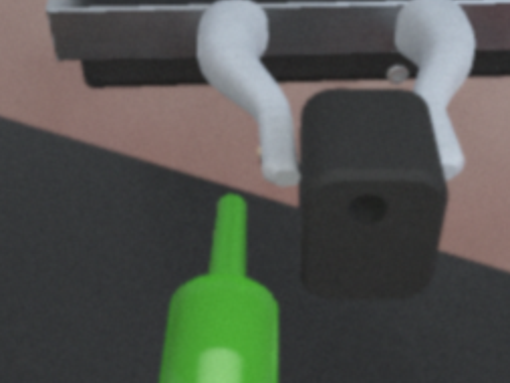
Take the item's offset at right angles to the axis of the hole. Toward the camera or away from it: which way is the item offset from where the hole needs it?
Toward
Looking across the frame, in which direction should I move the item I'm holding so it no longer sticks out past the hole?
To the right.
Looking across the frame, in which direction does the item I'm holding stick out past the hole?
To the left.
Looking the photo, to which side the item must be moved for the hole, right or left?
Right
